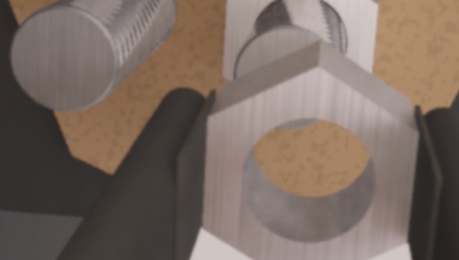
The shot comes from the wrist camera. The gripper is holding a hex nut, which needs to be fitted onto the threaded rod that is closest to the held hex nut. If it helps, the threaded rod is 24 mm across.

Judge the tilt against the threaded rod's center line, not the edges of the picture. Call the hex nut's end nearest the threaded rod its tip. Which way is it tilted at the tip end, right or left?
left
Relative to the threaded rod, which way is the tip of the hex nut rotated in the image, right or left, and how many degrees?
Left, 1.8 degrees
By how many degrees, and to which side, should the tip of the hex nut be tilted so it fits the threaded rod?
1.8° to the right
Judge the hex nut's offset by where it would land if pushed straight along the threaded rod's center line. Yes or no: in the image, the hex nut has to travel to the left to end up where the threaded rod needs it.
Yes
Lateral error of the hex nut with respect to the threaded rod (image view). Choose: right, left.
Right
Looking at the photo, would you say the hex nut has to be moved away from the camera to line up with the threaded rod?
No
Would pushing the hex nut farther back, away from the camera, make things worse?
Yes
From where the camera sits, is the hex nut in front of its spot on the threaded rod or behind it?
behind
